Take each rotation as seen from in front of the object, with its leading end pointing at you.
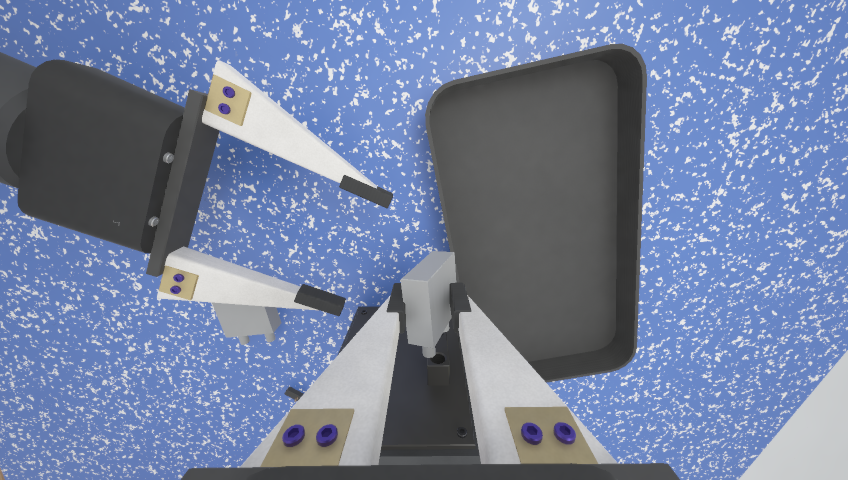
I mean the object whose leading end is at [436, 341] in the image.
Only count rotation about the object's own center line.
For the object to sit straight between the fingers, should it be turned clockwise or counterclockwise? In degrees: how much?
22 degrees clockwise
